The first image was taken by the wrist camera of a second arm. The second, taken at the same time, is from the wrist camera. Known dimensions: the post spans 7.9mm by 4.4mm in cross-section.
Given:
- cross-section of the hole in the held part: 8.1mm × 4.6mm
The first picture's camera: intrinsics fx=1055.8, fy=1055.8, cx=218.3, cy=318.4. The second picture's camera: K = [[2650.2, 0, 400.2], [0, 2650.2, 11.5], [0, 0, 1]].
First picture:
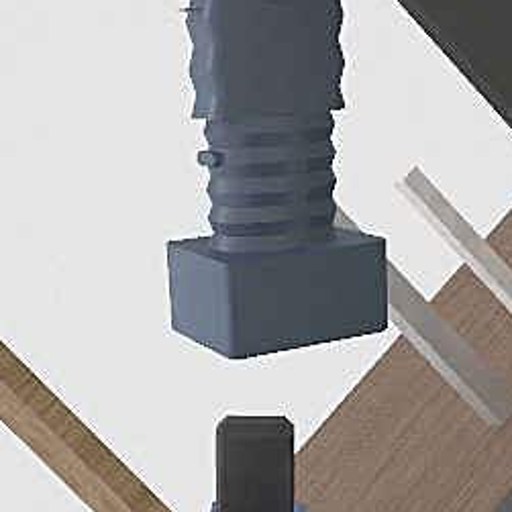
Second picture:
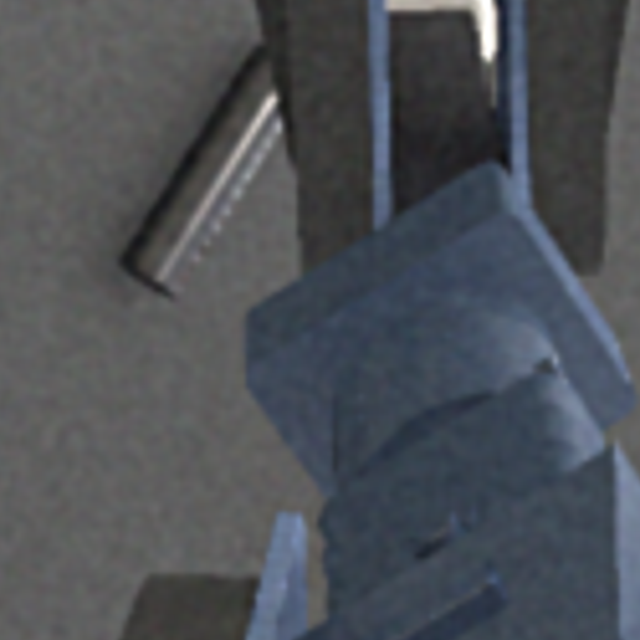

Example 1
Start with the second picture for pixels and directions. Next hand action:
Swing the held part's back end 2° left, pivoting on its leading end. Turn it 31° clockwise, as seen from its back end. Shift the held part 2 mm right. Then push it straight on.
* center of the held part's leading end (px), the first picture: [277, 330]
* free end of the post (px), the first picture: [255, 419]
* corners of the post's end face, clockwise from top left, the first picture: [226, 415], [285, 415], [284, 424], [224, 423]
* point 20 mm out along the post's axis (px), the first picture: [253, 222]
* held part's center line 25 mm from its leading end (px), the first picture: [267, 68]
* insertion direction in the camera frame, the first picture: [0.01, 0.97, 0.25]
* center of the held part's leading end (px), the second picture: [429, 329]
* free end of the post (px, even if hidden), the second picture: [461, 272]
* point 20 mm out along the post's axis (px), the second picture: [480, 406]
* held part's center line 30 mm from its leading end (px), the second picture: [478, 568]
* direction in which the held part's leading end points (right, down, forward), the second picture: [-0.06, -0.25, 0.97]
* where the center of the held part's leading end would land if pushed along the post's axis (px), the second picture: [424, 271]
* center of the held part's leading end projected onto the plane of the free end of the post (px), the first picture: [277, 420]
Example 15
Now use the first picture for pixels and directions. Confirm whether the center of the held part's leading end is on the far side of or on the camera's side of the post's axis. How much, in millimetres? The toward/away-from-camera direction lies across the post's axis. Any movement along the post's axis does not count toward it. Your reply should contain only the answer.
0 mm
